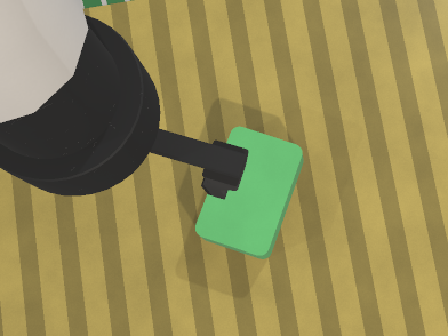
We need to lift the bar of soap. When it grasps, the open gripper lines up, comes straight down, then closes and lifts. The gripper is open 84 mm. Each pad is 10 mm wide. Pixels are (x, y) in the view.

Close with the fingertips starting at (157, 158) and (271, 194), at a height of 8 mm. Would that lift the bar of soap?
No
